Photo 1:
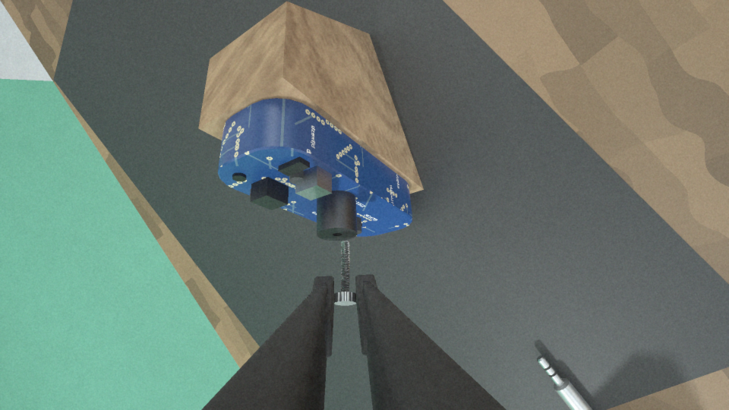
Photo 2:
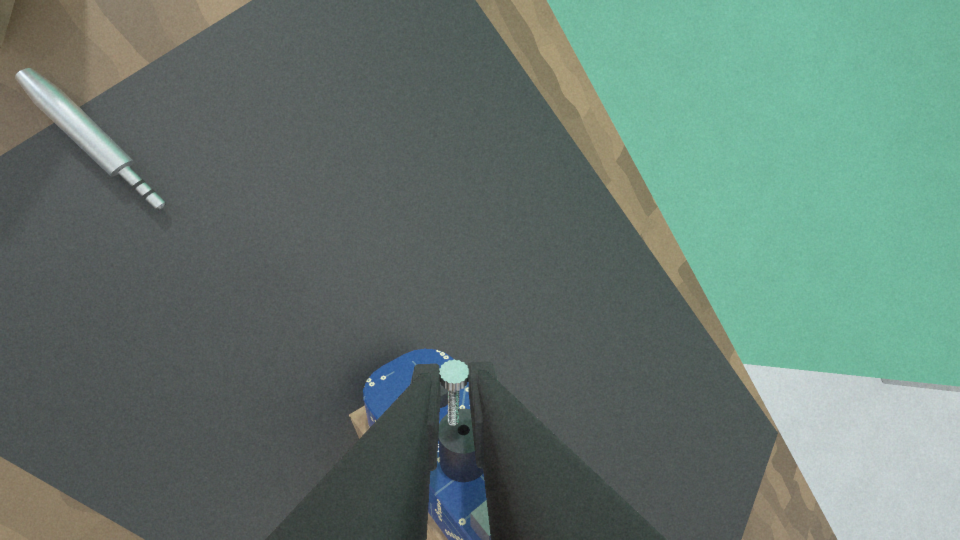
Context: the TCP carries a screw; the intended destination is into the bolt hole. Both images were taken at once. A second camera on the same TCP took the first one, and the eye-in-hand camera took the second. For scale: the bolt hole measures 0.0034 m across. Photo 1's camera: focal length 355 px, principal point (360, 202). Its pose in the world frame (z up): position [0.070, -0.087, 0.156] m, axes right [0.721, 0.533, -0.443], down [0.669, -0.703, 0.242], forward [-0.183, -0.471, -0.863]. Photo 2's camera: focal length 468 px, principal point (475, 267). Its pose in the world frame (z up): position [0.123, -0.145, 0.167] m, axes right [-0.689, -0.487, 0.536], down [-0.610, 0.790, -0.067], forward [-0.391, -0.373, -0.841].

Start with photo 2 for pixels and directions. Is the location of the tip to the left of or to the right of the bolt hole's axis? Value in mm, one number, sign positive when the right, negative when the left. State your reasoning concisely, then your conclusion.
Tip at (453, 421), bolt hole at (463, 429)
Gap along the axis ≈ 2.3 mm
Pushed straight in, it lands at (453, 426)
Its miss has a component of 10.3 px to the left
Scale that way ≈ 3.72 px/mm
Offset = 10.3 / 3.72 = 2.8 mm
Final answer: -2.8
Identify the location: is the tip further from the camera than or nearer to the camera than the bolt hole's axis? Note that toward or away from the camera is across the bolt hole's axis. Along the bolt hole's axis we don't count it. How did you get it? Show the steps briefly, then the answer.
Photo 2: tip at (453, 421), bolt hole at (463, 429)
Photo 1: tip at (345, 241), bolt hole at (337, 234)
Let g be the gap along the axis, d the offset away from photo 2's camera, and s the offset to the right in photo 2
s ≈ -2.8 mm
In photo 2 it looks 2.3 mm out along the axis: 0.58 g + 0.81 d + 0.01 s = 2.3
In photo 1 it looks 2.5 mm out along the axis: 0.95 g + 0.32 d = 2.5
Solving: g = 2.2 mm, d = 1.3 mm
Final answer: further
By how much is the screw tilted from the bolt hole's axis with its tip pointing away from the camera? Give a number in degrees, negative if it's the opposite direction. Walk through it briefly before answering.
If it were straight, the screw would be seen about 36° from end-on
It's seen about 33° from end-on
Its rear end leans 36 - 33 = 3° nearer to the camera, so its tip points further from the camera
Final answer: 3
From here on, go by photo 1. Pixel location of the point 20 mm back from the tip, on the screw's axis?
(345, 300)
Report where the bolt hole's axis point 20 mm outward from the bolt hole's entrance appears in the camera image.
(338, 294)
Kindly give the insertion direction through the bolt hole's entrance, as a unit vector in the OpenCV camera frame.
[-0.05, -0.92, 0.40]
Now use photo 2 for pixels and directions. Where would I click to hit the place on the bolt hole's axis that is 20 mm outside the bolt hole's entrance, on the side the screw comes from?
(463, 379)
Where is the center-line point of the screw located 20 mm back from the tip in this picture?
(454, 373)
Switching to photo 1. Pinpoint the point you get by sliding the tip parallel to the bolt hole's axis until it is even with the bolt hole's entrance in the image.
(345, 235)
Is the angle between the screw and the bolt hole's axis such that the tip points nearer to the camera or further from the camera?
further
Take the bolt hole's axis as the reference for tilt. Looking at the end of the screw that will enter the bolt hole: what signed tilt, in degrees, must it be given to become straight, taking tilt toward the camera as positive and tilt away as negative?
3°
